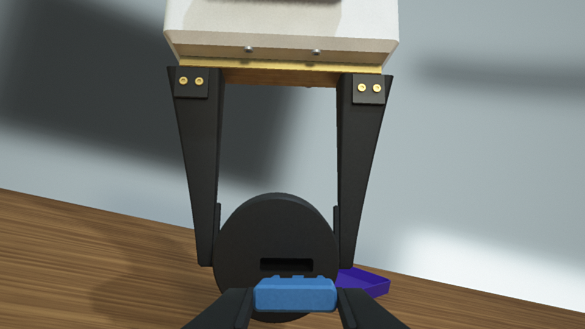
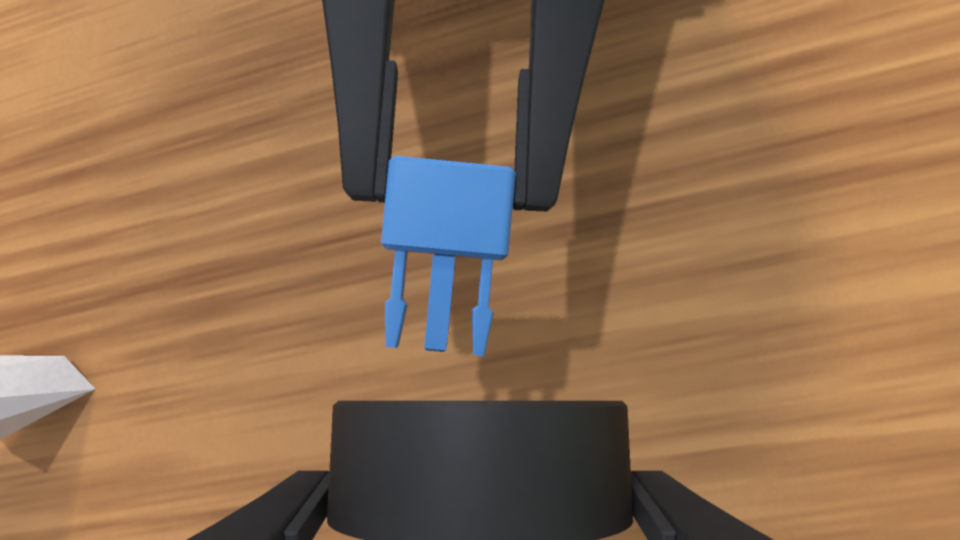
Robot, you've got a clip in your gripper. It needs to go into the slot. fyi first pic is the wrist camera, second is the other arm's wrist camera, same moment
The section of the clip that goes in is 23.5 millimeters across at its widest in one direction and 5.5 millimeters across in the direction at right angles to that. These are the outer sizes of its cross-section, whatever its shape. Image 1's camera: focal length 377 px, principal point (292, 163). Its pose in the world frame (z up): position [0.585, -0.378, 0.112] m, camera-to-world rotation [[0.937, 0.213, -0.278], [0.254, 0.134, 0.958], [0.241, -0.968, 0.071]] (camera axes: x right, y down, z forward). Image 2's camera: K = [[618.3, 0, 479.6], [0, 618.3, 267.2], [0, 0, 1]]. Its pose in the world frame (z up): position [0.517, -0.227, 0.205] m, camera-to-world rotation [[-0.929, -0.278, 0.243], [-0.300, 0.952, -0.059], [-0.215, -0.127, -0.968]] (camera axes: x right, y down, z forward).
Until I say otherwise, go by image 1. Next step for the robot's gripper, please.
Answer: Tilt the clip's tail end 3.5° to the right and 11.6° further from the camera, pivoting on its tip. Shift the clip 4.2 mm to the left and 4.7 mm nearer to the camera. Then slide it straight in.
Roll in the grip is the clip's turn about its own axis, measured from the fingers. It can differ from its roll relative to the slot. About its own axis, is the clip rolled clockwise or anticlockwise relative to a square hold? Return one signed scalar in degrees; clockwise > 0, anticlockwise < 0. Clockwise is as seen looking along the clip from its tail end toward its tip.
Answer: +0.2
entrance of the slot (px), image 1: (286, 265)
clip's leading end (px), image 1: (298, 281)
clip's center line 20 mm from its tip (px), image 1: (296, 289)
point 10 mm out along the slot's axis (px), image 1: (287, 271)
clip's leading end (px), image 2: (435, 350)
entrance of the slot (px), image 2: (457, 400)
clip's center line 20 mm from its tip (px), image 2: (444, 258)
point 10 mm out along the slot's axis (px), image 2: (457, 352)
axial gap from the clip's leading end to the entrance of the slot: 10.8 mm
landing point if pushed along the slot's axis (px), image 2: (434, 400)
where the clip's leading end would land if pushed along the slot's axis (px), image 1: (297, 273)
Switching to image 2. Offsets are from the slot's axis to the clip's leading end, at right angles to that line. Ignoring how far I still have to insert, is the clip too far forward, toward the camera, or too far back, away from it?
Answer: It's too far back.
